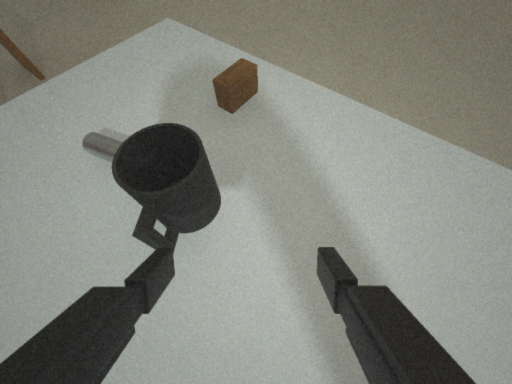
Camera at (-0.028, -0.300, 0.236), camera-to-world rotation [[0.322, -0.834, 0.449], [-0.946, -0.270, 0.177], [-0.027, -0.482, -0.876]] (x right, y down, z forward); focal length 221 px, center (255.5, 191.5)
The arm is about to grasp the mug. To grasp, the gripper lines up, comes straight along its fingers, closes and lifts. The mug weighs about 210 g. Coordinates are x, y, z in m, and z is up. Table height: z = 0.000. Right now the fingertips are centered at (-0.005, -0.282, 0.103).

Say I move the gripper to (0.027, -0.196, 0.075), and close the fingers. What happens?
It's held firmly, and lifts cleanly.

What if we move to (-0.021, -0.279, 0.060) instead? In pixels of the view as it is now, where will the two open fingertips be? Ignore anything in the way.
(180, 293) and (295, 293)

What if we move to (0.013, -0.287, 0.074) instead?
(206, 247) and (320, 246)
